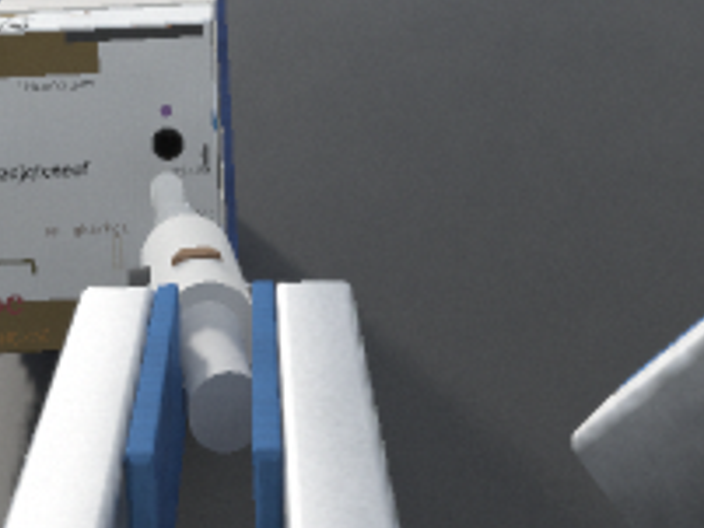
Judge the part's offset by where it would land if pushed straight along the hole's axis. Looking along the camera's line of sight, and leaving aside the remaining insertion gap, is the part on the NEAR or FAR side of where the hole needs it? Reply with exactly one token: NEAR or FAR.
FAR

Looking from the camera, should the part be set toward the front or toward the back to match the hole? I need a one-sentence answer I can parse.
It should be set toward the front.

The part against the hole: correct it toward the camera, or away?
toward the camera

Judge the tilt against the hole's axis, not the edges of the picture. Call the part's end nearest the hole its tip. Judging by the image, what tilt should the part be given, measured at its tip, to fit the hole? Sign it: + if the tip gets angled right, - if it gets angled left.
8.2°

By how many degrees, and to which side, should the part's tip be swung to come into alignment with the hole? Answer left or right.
8.2 degrees, right
